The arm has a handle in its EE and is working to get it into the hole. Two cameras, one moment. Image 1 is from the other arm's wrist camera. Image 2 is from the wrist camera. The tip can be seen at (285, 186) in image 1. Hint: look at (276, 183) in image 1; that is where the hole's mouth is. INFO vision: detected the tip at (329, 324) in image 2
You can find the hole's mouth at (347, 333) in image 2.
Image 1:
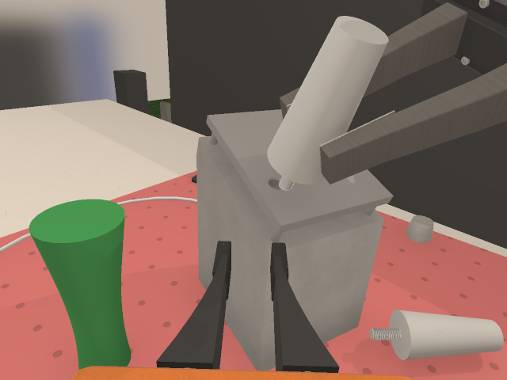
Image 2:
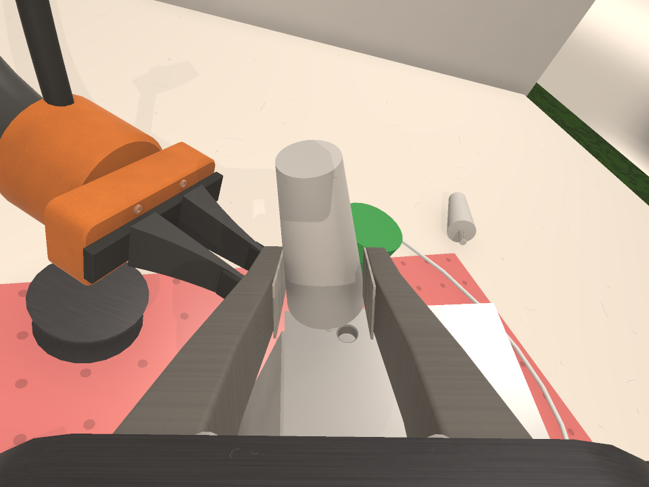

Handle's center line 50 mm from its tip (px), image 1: (320, 114)
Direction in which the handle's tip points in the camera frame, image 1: [-0.26, 0.65, 0.72]
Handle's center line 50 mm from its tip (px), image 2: (319, 246)
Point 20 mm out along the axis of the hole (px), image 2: (349, 306)
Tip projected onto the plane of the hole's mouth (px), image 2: (329, 332)
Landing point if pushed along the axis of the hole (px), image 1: (282, 193)

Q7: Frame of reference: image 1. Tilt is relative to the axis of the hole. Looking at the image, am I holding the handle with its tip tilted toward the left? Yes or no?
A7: Yes

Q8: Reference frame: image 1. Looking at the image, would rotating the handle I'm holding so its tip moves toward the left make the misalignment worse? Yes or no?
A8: Yes

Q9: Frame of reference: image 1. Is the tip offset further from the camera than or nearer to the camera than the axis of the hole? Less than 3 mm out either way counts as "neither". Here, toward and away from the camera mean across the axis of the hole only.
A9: Nearer

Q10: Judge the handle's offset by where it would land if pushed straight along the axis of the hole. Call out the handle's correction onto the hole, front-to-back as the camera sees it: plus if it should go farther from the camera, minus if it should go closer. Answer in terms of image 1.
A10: +6.7 mm

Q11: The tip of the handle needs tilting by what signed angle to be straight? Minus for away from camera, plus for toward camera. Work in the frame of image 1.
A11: +4°

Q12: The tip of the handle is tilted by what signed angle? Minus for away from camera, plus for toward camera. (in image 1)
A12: -4°

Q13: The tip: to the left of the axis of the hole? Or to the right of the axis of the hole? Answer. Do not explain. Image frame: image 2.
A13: Left

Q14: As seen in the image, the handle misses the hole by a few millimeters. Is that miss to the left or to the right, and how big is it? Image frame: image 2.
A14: To the left, 8.3 mm
